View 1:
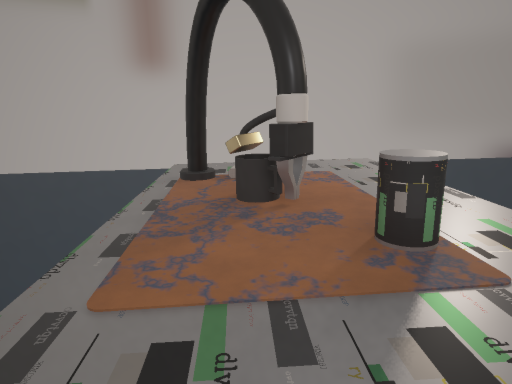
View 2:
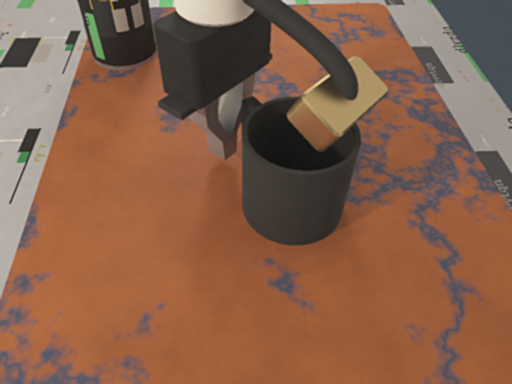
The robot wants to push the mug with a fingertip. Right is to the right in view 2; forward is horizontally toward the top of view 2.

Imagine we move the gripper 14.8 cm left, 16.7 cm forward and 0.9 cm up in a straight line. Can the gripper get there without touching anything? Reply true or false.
false
